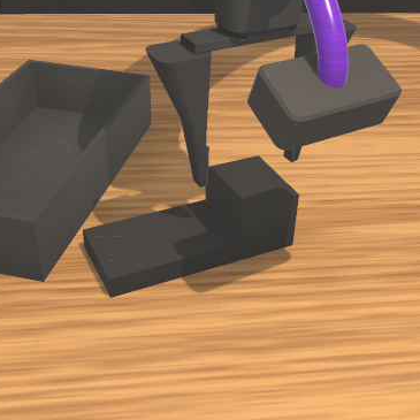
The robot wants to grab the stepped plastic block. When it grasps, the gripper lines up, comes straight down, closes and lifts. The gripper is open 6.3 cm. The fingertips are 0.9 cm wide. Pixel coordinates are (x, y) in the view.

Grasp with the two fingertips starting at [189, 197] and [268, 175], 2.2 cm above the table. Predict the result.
It's held firmly, and lifts cleanly.
